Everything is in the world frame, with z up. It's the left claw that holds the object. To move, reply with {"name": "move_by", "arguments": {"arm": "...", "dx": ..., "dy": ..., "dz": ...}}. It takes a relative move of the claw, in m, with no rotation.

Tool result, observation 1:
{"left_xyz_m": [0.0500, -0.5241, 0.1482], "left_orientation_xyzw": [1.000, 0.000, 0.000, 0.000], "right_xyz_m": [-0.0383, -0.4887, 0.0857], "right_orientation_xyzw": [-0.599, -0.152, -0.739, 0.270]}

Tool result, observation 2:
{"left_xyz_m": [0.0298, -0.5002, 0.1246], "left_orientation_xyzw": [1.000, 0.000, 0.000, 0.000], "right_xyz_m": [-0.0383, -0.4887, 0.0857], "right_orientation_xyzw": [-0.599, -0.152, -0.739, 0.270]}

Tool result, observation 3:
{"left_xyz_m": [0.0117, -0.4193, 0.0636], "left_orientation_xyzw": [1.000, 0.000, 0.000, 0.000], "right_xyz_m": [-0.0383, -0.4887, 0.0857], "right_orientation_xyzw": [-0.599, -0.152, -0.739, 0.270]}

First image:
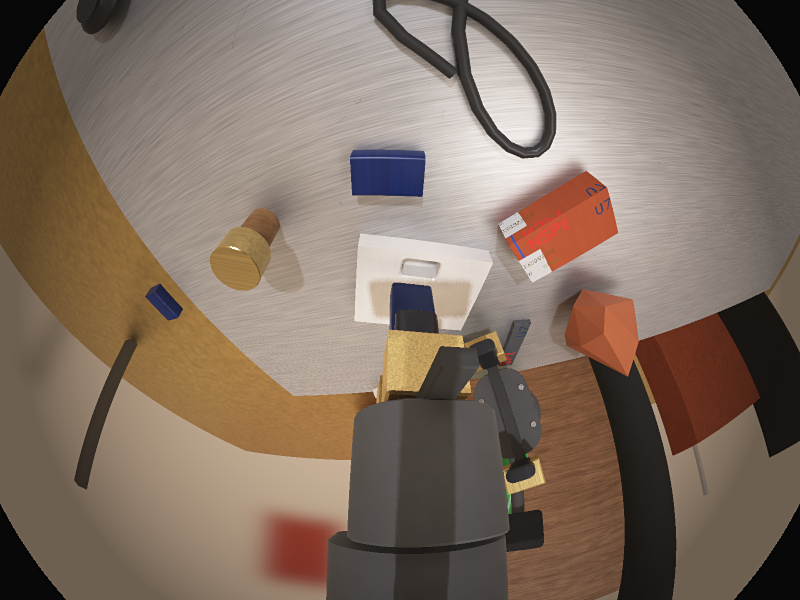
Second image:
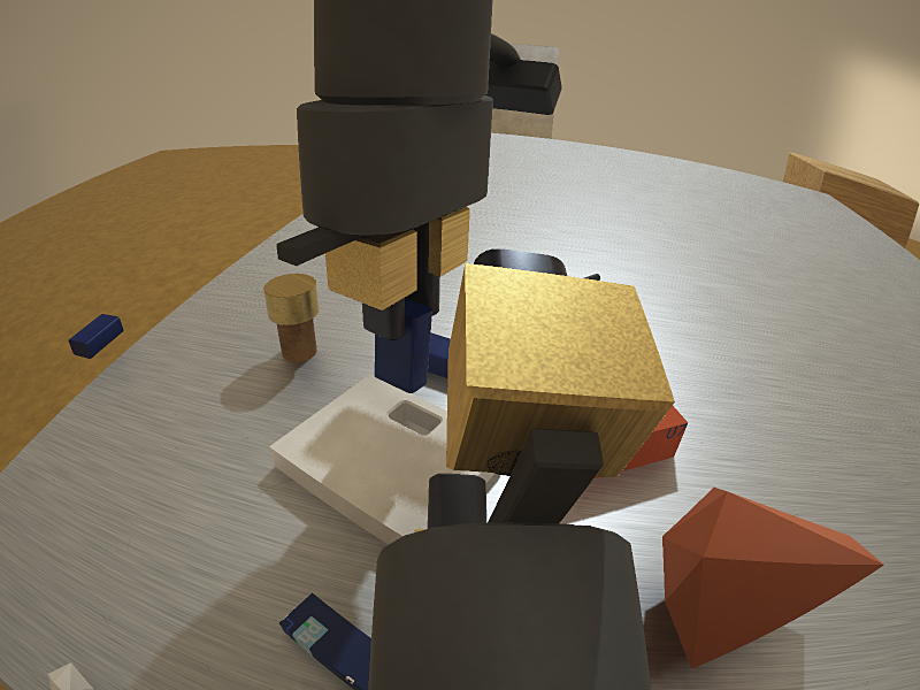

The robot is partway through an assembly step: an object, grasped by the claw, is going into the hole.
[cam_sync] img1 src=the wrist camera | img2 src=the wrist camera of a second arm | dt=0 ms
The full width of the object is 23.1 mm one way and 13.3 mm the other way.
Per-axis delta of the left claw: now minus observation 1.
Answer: [-0.0383, 0.1048, -0.0846]

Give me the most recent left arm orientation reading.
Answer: [1.000, 0.000, 0.000, 0.000]

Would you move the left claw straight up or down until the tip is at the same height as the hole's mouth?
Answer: {"name": "move_by", "arguments": {"arm": "left", "dx": 0.0000, "dy": 0.0000, "dz": -0.0205}}
